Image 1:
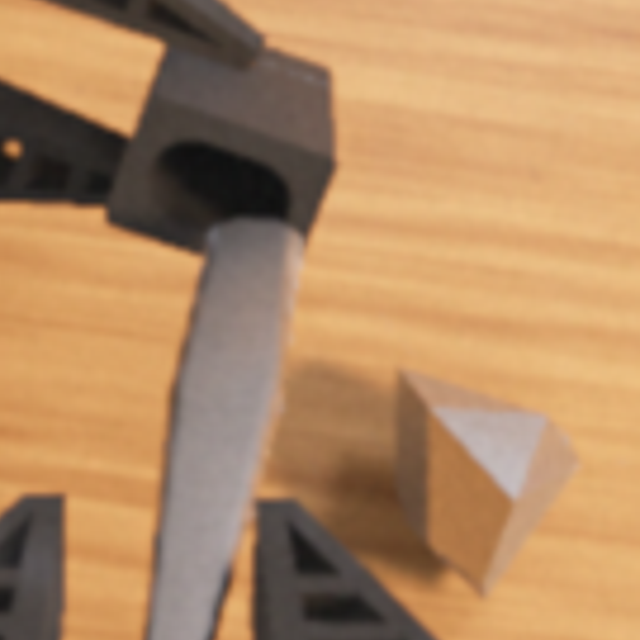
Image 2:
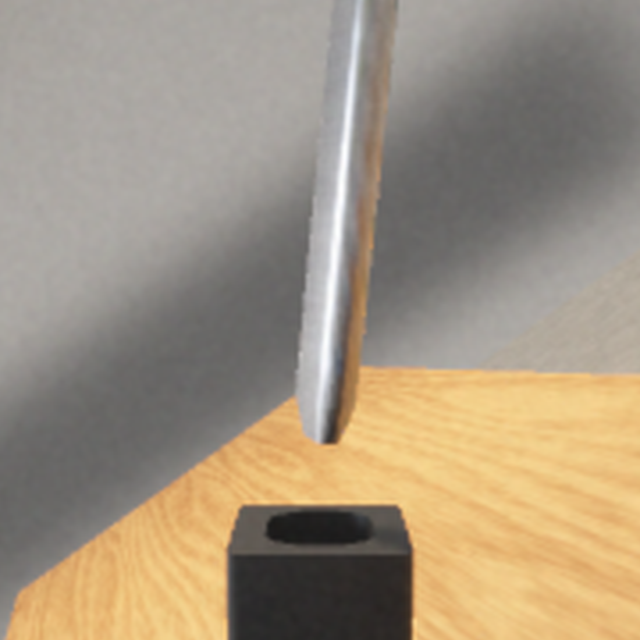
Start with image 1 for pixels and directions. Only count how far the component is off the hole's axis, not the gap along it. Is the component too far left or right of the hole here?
right
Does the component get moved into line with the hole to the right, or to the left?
left
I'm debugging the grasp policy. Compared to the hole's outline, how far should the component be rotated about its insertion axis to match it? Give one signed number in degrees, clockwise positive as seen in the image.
18°
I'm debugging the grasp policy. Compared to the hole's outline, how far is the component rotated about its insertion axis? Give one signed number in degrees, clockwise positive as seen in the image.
-18°
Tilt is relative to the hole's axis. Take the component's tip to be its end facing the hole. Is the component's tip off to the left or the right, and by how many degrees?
The right, 2°
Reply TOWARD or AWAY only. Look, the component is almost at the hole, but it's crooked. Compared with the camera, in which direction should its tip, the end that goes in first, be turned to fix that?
AWAY
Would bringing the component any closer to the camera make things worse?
No
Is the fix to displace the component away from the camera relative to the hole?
No
